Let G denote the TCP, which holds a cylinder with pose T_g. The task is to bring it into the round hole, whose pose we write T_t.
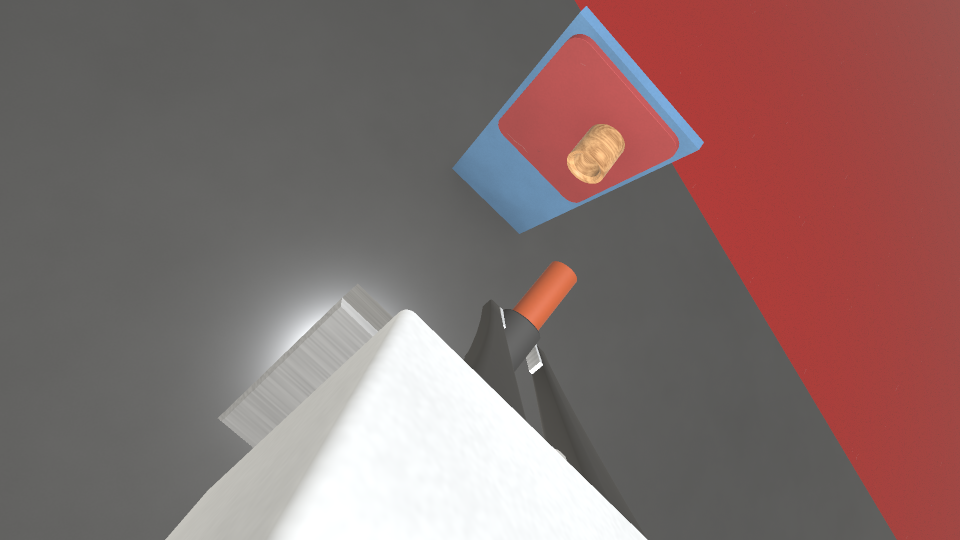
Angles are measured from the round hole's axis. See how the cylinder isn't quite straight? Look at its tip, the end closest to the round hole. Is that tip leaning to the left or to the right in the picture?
Right
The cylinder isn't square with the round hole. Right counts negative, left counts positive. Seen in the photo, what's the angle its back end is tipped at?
3°
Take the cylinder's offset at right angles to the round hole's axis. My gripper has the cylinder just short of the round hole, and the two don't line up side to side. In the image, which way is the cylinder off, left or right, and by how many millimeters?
Right, 16.6 mm
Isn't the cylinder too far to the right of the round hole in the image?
Yes
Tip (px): (563,272)
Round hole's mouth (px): (585,167)
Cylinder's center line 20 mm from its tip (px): (529,315)
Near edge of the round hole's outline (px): (590,159)
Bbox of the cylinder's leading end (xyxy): [550, 261, 577, 283]
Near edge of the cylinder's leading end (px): (568,267)
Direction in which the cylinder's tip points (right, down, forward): [0.63, -0.69, 0.35]
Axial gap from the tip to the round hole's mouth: 41.8 mm
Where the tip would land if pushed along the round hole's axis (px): (621,191)
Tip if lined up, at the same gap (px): (524,244)
